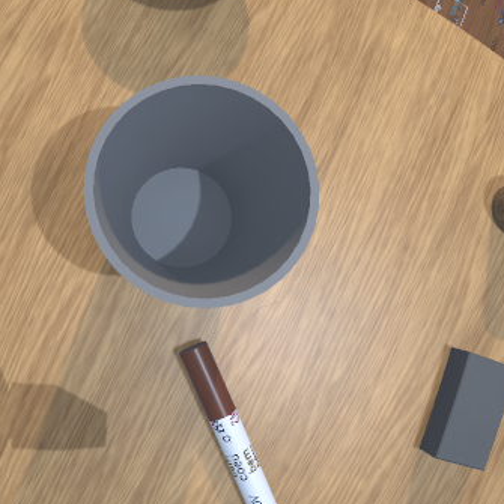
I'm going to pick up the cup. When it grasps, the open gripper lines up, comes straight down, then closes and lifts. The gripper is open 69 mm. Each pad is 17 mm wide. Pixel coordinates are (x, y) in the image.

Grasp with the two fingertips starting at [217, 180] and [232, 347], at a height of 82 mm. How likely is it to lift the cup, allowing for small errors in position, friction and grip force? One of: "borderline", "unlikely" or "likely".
likely
